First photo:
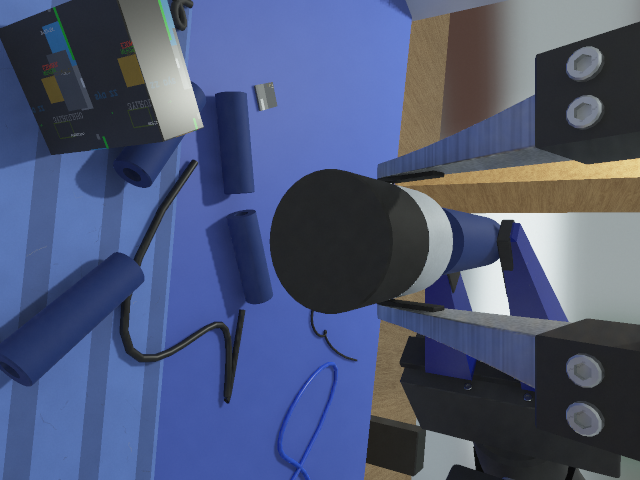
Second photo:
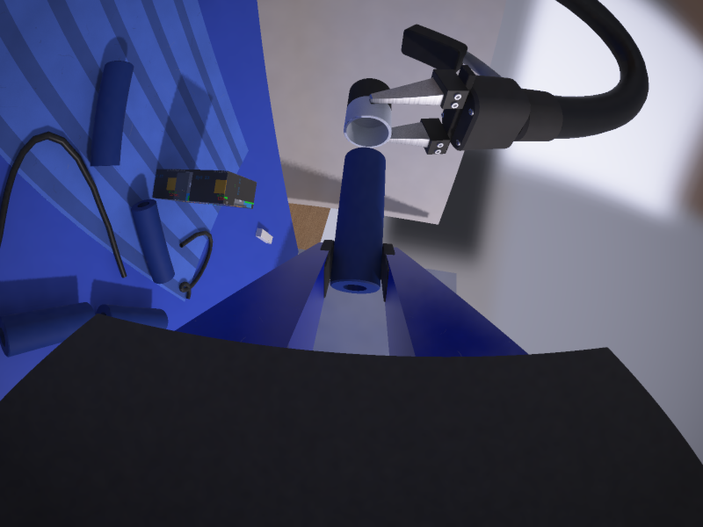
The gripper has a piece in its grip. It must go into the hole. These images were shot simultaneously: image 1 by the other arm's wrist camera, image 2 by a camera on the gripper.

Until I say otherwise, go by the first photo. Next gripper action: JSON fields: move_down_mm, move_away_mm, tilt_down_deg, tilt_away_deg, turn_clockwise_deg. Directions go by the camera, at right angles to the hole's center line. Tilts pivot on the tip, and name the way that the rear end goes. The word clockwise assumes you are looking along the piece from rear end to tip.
{"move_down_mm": 0.0, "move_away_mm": -0.2, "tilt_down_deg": 0, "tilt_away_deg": 0, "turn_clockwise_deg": 0}
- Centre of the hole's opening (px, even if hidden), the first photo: (400, 241)
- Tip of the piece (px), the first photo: (427, 241)
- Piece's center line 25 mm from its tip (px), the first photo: (447, 241)
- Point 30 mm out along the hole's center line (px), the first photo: (431, 241)
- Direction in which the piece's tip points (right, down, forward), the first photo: [-0.55, 0.00, -0.84]
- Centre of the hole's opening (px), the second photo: (367, 132)
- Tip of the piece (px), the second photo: (365, 160)
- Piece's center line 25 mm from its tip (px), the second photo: (362, 192)
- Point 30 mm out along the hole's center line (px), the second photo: (365, 165)
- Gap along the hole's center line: 2.58 cm
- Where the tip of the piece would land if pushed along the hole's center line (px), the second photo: (367, 132)
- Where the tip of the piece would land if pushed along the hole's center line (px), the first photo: (399, 241)
